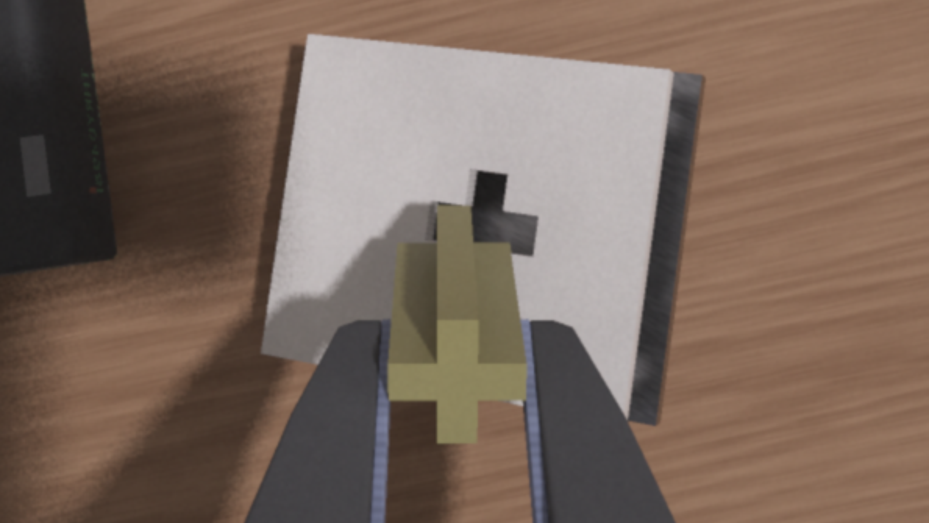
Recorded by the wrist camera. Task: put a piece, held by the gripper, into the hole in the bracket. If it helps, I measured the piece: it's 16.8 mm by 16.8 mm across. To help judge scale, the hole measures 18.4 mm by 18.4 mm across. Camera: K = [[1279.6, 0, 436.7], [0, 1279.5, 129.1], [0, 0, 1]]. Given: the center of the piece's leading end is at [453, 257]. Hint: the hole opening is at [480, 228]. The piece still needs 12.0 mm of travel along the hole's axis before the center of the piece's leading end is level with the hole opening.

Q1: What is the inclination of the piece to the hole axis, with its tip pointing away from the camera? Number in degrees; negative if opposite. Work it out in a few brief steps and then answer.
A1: Tip at [453, 257]
30 mm back along its center line: [456, 350]
If it were straight, that would be at [376, 257]
The difference has a component of 72.5 px towards the camera
At about 7.28 px/mm, that's 72.5 / 7.28 = 10.0 mm
Its back end leans asin(10.0 / 30) = 19° that way, so its tip points away from the camera
=> 19

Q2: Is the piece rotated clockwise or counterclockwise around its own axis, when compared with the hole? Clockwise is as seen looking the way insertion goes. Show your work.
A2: Across its tip, its midline runs from [397, 257] to [509, 257]
Matched to the hole, that would run from [397, 253] to [509, 261]
So it's rolled about 4° counterclockwise
=> Counterclockwise

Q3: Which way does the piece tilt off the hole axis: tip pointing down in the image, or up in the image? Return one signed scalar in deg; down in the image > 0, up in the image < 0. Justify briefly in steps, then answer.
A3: Tip at [453, 257]
30 mm back along its center line: [456, 350]
If it were straight, that would be at [376, 257]
The difference has a component of 90.2 px down in the image
At about 7.86 px/mm, that's 90.2 / 7.86 = 11.5 mm
Its back end leans asin(11.5 / 30) = 23° that way, so its tip points up in the image
=> -23

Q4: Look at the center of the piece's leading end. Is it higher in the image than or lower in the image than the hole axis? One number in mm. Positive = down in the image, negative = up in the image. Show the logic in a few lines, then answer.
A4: Tip at [453, 257], hole at [480, 228]
Gap along the axis ≈ 12.0 mm
Pushed straight in, it lands at [478, 257]
Its miss has a component of 29.6 px down in the image
Scale that way ≈ 6.3 px/mm
Offset = 29.6 / 6.3 = 4.7 mm
=> 4.7

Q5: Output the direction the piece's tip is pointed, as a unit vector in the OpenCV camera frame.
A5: [0.00, -0.30, 0.95]

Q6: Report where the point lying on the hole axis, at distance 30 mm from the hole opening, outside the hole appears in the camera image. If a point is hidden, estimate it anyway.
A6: [412, 223]

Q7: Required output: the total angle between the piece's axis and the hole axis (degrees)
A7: 30°
